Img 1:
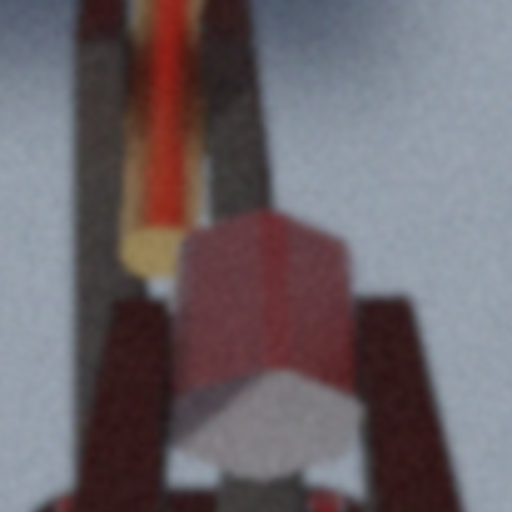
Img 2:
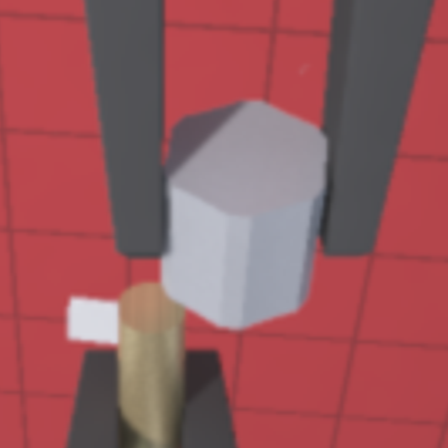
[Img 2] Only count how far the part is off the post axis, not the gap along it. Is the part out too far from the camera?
Yes

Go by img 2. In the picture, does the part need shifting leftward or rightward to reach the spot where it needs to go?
It needs shifting leftward.

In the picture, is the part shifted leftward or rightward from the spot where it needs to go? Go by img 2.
It's shifted rightward.
